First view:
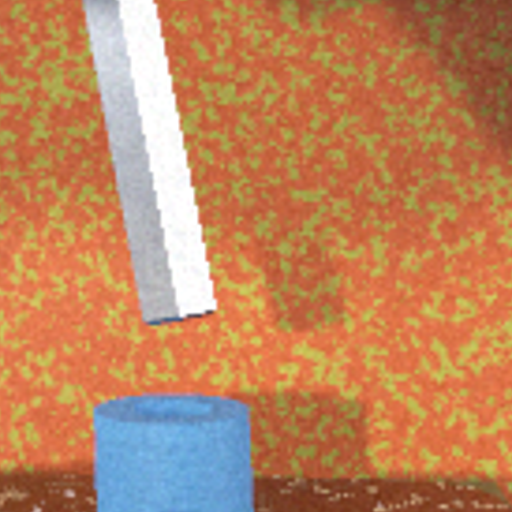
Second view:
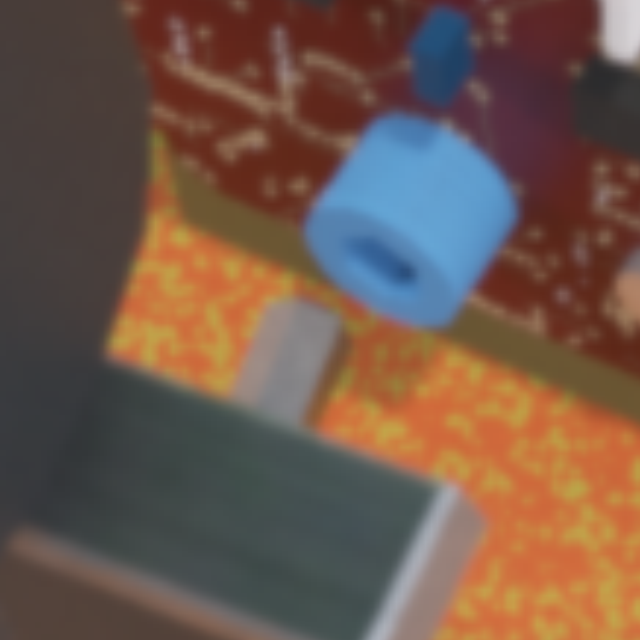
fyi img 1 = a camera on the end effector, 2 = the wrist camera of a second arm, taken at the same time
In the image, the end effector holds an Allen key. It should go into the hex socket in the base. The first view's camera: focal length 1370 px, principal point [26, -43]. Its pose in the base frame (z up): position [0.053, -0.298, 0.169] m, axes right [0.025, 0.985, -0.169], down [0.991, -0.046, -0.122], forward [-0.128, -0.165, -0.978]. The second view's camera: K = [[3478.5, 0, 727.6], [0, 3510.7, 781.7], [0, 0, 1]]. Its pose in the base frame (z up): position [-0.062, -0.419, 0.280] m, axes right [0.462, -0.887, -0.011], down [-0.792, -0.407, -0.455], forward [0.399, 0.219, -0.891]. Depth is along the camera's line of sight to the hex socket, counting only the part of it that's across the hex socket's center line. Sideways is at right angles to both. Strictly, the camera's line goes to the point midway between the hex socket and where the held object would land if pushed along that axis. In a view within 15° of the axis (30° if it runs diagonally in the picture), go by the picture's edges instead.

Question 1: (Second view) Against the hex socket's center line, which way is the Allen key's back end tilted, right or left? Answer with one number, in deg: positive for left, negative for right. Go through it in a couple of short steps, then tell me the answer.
Tip at [312, 318]
10 mm back along its center line: [271, 420]
If it were straight, that would be at [252, 407]
The difference has a component of 23.5 px right
At about 12.11 px/mm, that's 23.5 / 12.11 = 1.9 mm
Its back end leans asin(1.9 / 10) = 11° that way, so its tip points left
Answer: -11
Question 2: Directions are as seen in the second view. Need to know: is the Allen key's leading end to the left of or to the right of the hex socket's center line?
Left
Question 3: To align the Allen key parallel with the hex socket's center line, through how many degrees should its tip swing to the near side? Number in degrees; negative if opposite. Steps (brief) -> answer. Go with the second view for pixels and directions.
If it were straight, the Allen key would be seen about 64° from end-on
It's seen about 66° from end-on
Its back end leans 66 - 64 = 2° to the far side, so its tip points to the near side
Answer: -2
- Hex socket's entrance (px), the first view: [170, 408]
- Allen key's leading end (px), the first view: [179, 320]
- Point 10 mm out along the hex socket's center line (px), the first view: [166, 302]
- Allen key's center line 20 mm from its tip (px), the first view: [139, 115]
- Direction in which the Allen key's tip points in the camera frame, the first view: [0.17, 0.95, -0.25]
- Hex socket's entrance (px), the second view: [380, 267]
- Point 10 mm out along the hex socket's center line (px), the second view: [322, 354]
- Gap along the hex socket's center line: 8.7 mm
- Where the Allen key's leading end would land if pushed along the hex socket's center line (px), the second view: [363, 243]
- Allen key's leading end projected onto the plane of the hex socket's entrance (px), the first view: [183, 414]
